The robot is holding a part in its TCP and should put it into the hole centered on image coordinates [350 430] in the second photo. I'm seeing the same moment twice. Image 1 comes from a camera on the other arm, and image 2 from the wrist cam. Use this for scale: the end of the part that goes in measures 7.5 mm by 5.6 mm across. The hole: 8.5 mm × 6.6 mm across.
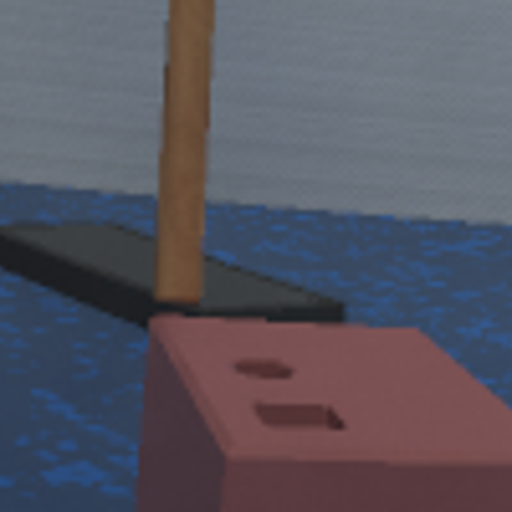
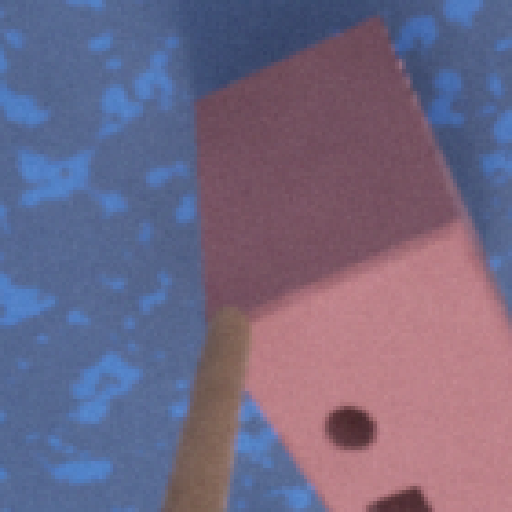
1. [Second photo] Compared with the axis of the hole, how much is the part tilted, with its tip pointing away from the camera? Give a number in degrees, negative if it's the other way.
15.8
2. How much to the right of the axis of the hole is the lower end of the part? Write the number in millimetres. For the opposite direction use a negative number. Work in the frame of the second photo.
-13.6
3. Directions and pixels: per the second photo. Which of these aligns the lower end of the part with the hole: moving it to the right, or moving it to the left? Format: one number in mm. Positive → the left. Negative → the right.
-13.6
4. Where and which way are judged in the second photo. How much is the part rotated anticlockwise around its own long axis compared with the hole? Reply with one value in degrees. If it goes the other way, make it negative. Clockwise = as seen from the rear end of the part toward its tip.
-27.2
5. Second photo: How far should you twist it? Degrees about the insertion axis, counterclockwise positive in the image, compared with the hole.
+27.2
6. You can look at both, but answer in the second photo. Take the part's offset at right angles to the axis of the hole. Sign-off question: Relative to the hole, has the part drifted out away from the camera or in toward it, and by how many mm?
In toward the camera, 20.6 mm
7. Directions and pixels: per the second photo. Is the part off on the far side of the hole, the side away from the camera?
No
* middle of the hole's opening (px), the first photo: (262, 367)
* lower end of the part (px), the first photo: (176, 301)
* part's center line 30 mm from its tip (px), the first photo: (188, 60)
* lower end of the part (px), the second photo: (229, 334)
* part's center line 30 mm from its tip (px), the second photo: (205, 454)
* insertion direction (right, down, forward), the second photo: [-0.12, -0.59, 0.80]
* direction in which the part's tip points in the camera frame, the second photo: [0.00, -0.36, 0.93]
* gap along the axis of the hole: 1.5 mm
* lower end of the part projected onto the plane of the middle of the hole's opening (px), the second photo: (229, 326)
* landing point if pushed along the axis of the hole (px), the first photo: (175, 314)
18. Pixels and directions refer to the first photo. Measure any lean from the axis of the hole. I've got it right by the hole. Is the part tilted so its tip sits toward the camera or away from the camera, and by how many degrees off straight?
Tip toward the camera, 16.3°
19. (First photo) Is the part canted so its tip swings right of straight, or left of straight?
Right
